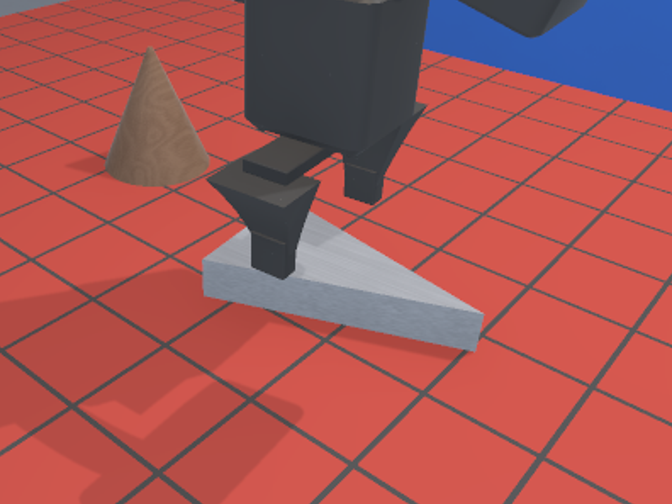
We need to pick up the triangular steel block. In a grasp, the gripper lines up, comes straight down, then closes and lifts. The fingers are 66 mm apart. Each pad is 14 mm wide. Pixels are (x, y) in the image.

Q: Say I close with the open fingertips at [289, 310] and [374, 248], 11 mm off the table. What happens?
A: It's held firmly, and lifts cleanly.
